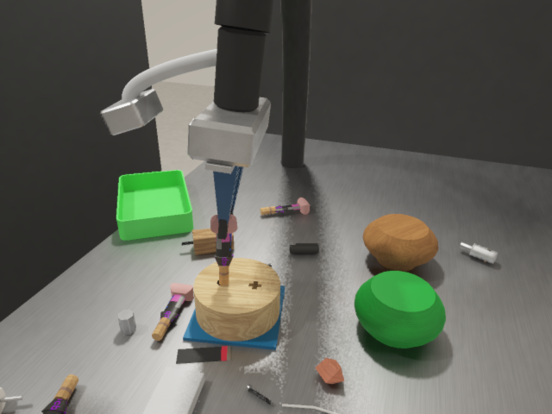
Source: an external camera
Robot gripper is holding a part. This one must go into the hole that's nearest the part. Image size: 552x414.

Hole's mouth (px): [222, 282]
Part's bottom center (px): [223, 283]
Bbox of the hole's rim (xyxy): [217, 279, 227, 285]
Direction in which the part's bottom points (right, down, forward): [-0.05, 0.91, 0.41]
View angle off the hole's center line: 51°
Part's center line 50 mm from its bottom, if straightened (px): [222, 246]
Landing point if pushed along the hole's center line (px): [224, 283]

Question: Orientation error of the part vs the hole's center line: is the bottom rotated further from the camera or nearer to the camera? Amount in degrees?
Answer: Nearer, 4°

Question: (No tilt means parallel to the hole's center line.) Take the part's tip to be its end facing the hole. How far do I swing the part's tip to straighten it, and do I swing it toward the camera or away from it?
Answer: 4°, away from the camera

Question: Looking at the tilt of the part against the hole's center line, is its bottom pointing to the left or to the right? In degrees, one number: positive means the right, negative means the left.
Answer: -2

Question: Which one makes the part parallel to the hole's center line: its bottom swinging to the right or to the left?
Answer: Right

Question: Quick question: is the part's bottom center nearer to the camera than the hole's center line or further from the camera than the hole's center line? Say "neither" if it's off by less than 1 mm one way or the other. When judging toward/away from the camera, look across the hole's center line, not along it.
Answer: Nearer
